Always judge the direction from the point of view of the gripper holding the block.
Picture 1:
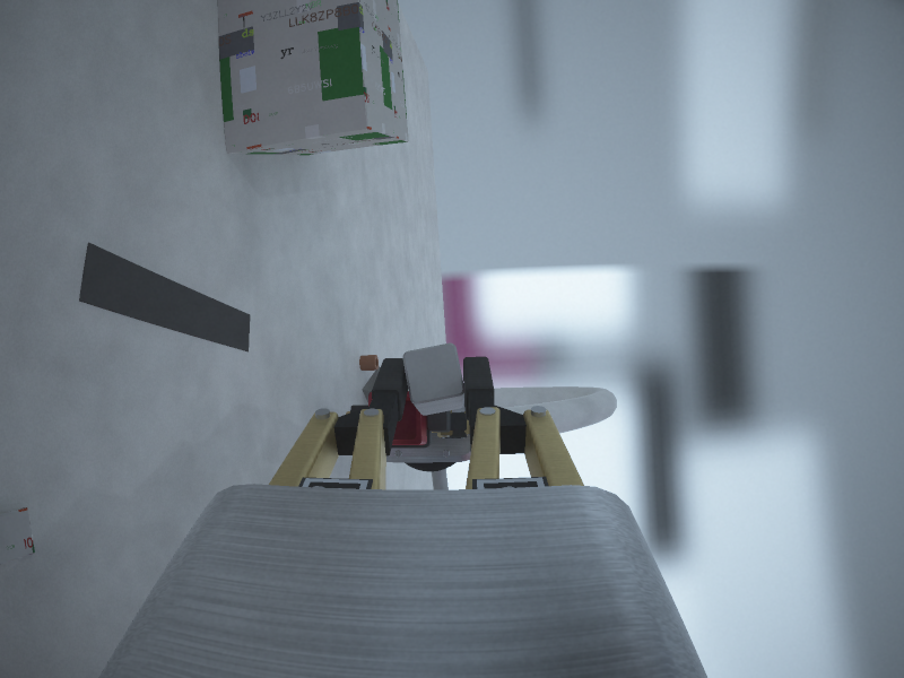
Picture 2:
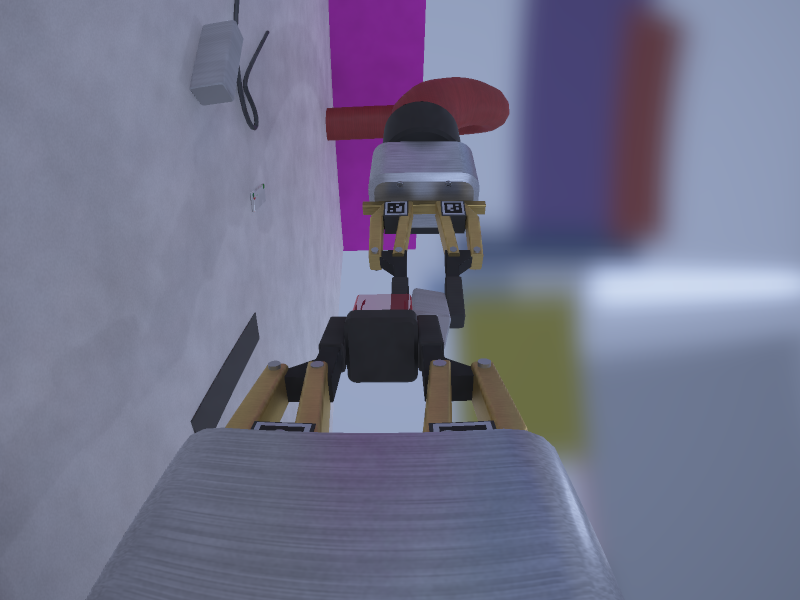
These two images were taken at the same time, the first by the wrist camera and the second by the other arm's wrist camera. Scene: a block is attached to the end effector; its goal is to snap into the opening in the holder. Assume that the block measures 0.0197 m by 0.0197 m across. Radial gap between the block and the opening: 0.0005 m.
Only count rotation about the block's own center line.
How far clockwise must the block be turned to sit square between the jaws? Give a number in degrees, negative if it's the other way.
10
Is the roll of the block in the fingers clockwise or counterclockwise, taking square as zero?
counterclockwise
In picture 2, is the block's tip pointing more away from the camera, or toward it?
toward
